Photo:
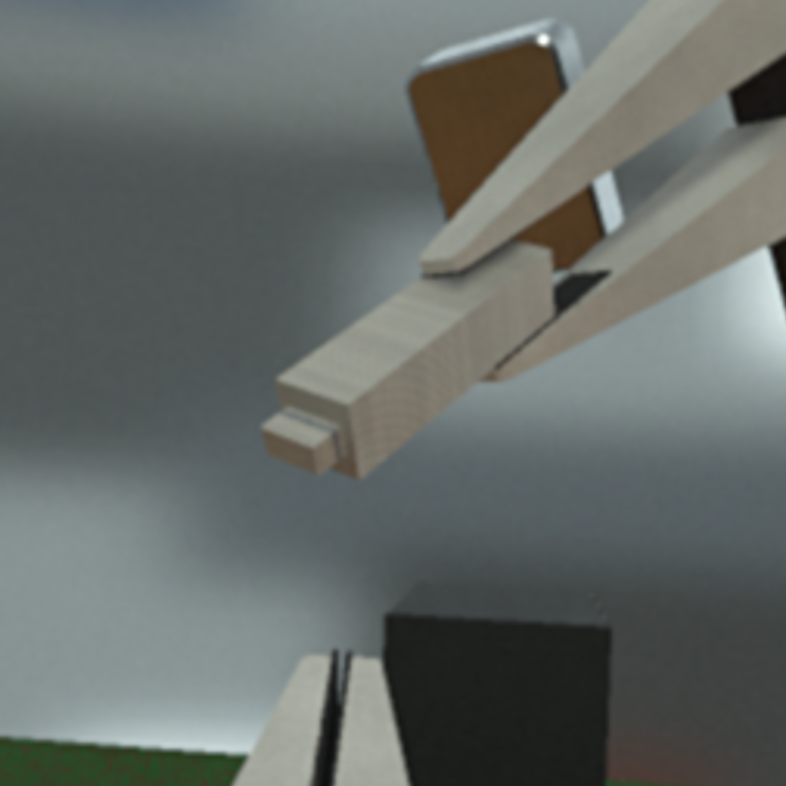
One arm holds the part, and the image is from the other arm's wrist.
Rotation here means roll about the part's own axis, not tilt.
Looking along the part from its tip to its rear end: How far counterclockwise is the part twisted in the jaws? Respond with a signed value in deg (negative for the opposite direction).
-18.3

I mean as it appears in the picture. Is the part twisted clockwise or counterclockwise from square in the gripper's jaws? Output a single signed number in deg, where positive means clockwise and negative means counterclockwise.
+18.3

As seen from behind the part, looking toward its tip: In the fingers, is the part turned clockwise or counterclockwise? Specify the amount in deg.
Counterclockwise, 18.3°

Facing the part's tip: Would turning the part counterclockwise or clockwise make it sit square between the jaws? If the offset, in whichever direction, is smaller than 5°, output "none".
Counterclockwise
